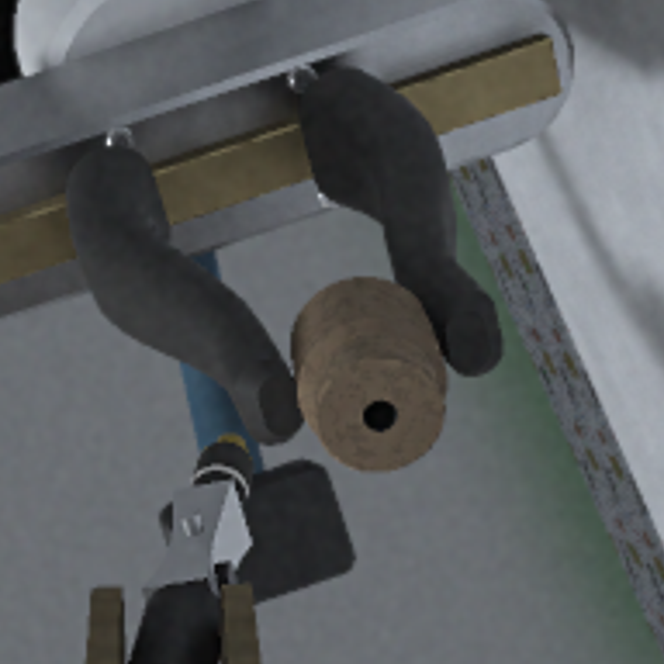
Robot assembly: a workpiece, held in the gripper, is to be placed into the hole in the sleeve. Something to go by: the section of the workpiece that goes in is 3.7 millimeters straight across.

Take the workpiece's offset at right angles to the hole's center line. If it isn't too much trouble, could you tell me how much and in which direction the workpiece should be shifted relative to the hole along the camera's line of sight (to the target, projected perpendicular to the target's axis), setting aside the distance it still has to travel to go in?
5.9 mm away from the camera
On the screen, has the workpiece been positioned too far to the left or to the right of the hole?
It has been positioned too far to the left.
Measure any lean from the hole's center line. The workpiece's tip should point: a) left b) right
a
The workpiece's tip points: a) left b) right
b
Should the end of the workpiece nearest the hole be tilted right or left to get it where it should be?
left
